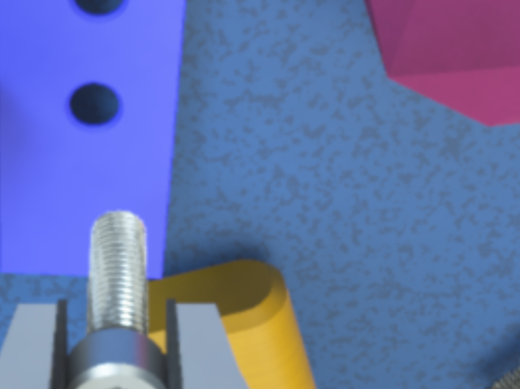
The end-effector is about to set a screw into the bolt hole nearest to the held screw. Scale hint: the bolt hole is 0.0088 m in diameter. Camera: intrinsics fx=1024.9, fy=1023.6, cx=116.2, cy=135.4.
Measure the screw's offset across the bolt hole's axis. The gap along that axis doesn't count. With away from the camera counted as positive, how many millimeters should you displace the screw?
-2.3 mm
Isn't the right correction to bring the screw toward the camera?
Yes
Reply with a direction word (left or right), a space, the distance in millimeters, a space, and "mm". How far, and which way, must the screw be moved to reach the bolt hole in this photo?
left 4.3 mm
